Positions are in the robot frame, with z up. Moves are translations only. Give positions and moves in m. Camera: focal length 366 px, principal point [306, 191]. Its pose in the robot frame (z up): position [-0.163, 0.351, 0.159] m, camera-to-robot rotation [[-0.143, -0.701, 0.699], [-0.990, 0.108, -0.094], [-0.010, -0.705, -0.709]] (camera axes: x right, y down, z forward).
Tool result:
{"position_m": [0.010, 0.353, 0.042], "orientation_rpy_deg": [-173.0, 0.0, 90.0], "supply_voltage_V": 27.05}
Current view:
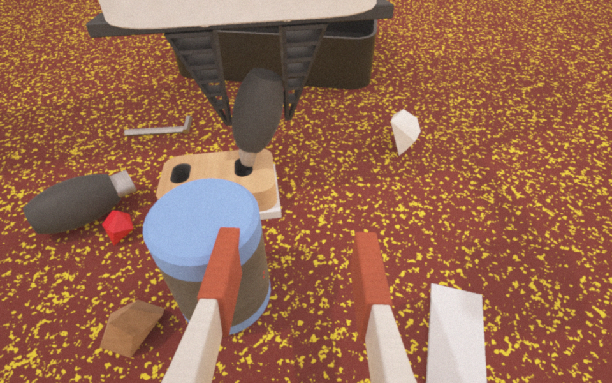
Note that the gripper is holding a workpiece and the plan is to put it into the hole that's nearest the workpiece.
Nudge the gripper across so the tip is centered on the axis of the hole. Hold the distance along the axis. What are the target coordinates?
[0.008, 0.355, 0.042]
